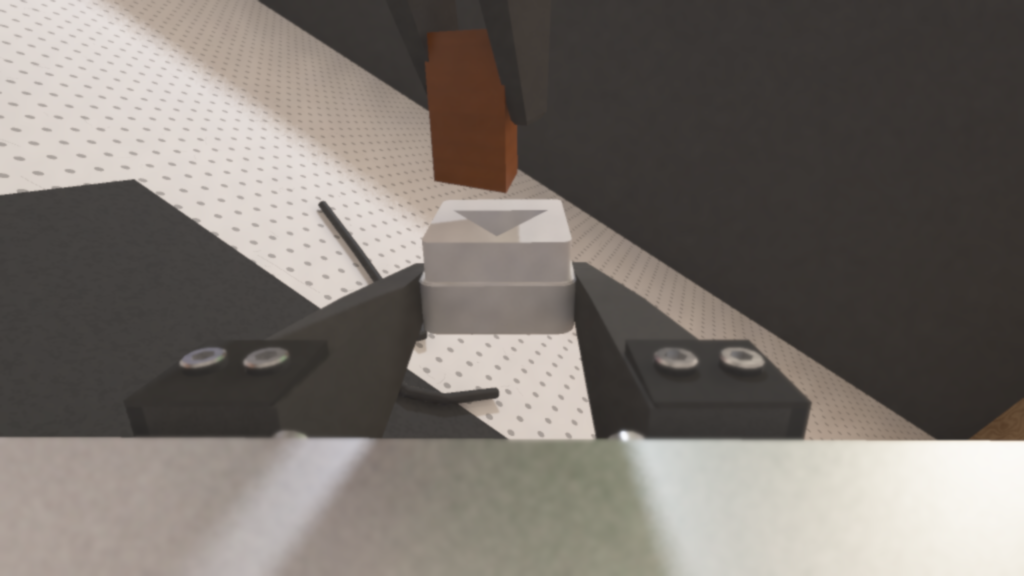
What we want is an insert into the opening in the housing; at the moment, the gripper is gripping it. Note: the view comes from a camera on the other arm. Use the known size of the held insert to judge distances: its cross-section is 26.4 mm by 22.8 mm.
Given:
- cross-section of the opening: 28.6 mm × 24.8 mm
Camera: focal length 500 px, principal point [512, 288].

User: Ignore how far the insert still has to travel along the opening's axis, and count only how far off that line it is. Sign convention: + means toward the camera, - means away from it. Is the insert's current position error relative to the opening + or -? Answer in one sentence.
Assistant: The error is -.
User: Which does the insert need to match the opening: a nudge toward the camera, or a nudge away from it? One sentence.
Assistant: It needs a nudge toward the camera.
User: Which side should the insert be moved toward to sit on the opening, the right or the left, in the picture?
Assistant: right
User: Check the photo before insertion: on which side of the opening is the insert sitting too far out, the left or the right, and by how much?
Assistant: The left, 4 mm
